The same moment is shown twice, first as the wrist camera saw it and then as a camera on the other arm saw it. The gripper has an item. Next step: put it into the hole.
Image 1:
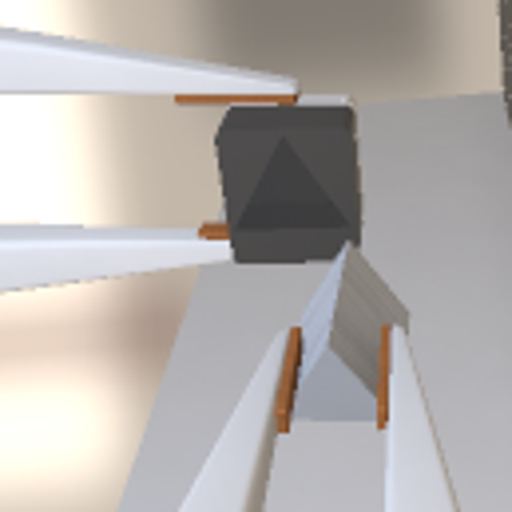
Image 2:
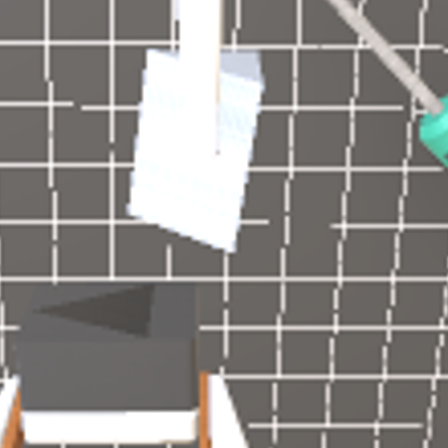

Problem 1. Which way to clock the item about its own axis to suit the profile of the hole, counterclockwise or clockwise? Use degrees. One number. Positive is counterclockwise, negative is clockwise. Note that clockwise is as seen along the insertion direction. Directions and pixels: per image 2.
0.0
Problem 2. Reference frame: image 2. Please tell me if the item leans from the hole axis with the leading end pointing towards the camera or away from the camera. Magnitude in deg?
4.8° away
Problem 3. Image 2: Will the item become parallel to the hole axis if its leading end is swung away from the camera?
No
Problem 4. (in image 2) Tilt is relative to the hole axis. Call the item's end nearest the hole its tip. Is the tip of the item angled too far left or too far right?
Too far left
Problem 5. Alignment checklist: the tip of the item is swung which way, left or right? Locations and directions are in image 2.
left
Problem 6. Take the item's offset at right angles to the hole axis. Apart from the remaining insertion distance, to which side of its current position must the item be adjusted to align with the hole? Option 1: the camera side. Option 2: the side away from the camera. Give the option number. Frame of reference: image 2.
1
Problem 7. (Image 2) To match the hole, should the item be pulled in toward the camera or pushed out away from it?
Pulled in
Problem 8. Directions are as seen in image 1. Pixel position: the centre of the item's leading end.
(354, 289)
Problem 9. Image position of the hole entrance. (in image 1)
(289, 198)
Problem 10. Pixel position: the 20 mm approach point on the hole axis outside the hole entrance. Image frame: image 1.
(279, 236)
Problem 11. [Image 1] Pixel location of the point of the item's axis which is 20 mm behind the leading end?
(343, 345)
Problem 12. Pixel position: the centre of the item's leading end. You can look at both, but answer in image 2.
(197, 223)
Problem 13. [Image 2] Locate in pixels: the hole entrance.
(111, 309)
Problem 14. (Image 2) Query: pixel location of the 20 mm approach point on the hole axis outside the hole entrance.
(106, 219)
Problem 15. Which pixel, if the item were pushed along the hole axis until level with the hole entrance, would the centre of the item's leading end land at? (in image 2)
(198, 281)
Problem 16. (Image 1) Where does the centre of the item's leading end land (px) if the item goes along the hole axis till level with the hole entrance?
(357, 261)
